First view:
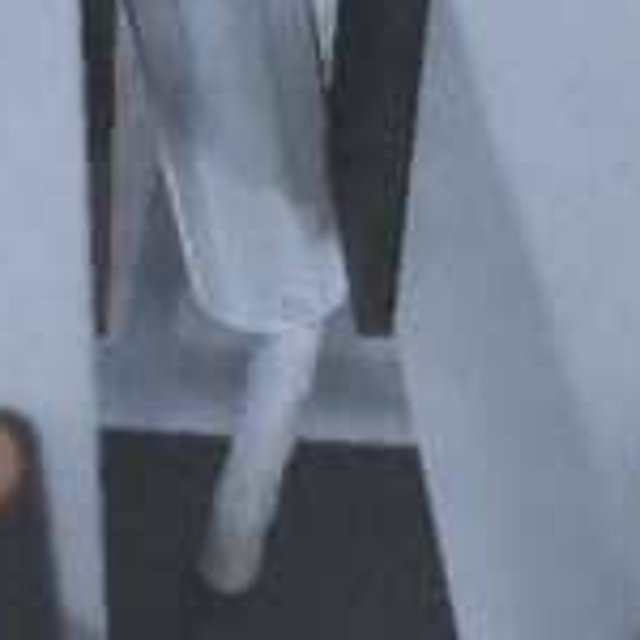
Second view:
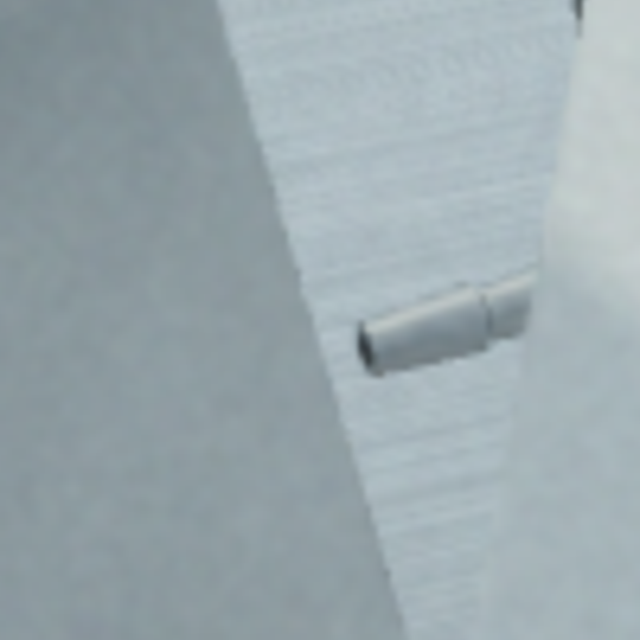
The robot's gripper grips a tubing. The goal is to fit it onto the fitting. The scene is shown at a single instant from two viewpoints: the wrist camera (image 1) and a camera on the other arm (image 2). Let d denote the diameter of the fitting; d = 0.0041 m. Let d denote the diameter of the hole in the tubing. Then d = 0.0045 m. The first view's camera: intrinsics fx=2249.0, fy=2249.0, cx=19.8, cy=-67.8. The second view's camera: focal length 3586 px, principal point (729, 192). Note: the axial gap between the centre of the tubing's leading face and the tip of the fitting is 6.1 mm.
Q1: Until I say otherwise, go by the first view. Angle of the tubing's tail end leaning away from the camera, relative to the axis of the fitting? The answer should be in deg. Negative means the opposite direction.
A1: -6
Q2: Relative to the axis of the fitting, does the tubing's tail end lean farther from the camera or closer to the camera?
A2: Closer
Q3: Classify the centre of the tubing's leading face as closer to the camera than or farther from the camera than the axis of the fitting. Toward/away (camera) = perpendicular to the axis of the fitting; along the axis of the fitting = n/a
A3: Closer
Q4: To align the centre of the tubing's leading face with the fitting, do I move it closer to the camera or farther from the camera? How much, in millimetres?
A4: Farther, 3.1 mm
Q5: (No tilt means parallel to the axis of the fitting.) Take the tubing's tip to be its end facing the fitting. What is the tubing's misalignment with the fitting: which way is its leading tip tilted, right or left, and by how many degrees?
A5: Right, 16 degrees
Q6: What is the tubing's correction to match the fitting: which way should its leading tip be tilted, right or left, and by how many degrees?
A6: Left, 16 degrees
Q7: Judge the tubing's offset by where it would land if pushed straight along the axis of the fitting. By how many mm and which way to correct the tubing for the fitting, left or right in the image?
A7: 1.9 mm right
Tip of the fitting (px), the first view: (298, 307)
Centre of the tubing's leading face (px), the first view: (273, 270)
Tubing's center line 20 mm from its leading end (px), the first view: (224, 25)
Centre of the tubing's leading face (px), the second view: (276, 363)
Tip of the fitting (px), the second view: (365, 349)
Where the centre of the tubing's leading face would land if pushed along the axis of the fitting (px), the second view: (382, 331)
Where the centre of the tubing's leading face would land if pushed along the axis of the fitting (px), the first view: (256, 337)
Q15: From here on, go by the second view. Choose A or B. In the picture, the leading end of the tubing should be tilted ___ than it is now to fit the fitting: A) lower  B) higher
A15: A
